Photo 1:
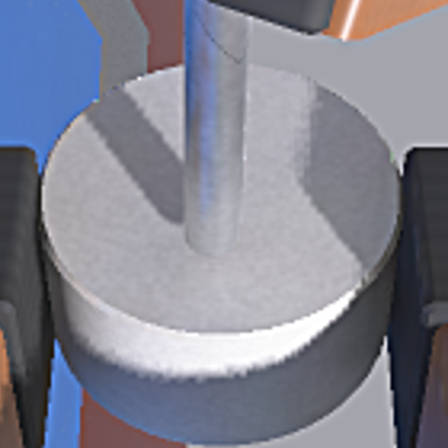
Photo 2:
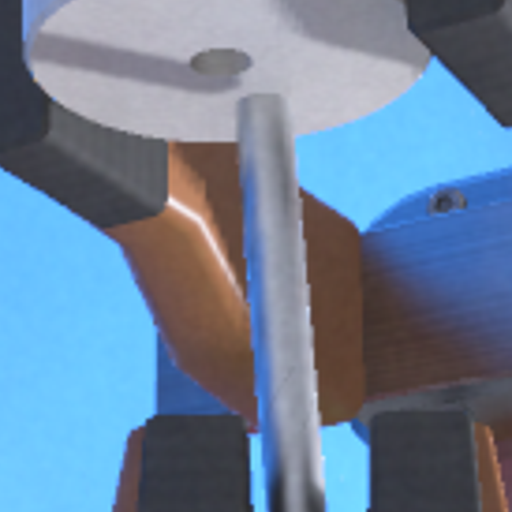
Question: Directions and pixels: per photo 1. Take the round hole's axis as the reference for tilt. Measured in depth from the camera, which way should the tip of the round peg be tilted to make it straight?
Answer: Toward the camera
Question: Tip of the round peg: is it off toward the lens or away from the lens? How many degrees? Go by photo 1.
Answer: Away from the lens, 2.4°
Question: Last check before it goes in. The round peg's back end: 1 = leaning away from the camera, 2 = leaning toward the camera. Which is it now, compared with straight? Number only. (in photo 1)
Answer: 2
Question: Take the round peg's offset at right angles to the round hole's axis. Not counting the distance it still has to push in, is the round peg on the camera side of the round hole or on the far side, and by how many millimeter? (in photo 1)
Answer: On the camera side, 6.3 mm.
